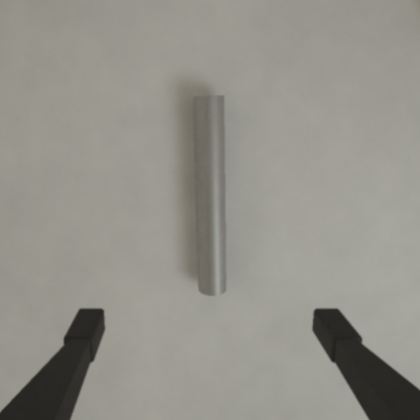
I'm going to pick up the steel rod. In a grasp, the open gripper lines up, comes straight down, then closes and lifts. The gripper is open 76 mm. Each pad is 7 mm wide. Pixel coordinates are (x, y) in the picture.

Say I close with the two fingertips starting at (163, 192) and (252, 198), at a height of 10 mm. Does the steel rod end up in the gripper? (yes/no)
yes
